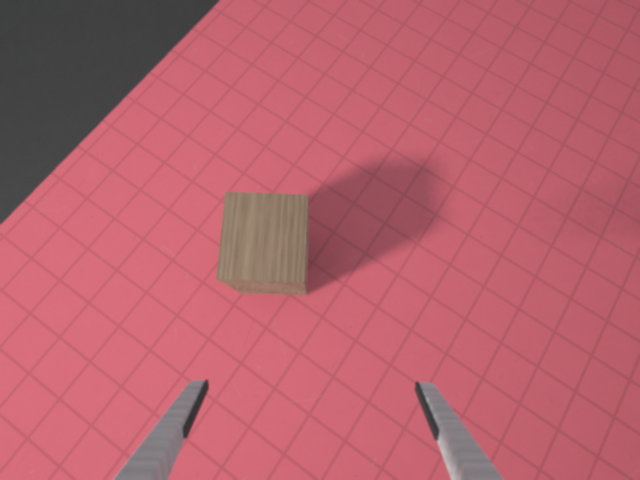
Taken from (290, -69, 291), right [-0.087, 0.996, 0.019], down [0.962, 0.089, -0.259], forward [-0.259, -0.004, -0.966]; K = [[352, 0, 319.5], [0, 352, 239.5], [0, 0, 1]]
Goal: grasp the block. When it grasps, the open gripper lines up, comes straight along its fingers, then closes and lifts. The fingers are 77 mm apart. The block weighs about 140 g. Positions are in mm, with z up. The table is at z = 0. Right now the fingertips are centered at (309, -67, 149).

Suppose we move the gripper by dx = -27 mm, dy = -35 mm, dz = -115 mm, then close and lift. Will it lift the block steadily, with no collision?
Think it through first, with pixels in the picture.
Open fingertips: (212, 316) and (321, 318)
Their height above the table: 35 mm
Way in: clear.
Between the pads: nothing. They close 21 mm to the side of it.
Answer: No

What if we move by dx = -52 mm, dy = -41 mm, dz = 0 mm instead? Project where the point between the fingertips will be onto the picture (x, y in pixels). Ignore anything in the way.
(224, 241)

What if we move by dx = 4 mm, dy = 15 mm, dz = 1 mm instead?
(350, 398)

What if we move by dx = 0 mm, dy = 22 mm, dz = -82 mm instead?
(349, 369)

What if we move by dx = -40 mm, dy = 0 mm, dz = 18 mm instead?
(322, 272)
